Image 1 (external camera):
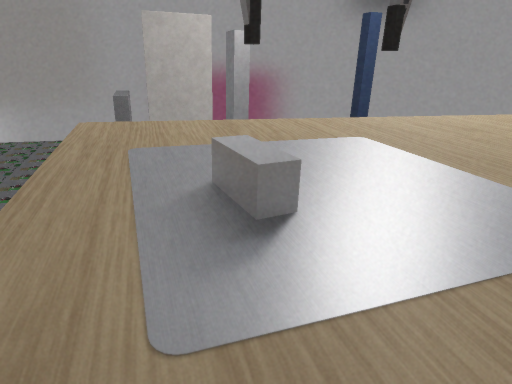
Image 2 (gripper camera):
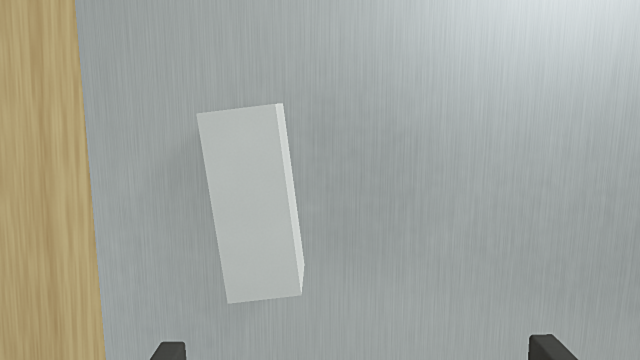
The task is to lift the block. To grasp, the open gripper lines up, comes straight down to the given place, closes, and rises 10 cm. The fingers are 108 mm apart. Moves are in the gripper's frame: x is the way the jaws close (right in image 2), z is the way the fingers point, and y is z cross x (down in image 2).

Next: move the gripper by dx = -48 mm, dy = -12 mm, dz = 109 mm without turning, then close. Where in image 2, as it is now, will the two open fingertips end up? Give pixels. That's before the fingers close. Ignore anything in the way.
(156, 228) and (352, 224)

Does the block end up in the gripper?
Yes.

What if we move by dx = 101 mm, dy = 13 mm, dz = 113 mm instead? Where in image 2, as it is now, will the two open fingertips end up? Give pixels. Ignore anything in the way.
(424, 264) and (615, 260)

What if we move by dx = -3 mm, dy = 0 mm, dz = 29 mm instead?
(200, 315) and (484, 309)

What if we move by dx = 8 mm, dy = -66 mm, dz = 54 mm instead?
(232, 135) and (496, 129)

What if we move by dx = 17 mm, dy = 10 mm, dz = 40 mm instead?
(258, 325) and (522, 320)

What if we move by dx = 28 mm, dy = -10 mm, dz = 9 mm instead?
(276, 313) and (601, 307)

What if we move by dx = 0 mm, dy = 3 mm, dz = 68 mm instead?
(229, 281) and (461, 277)
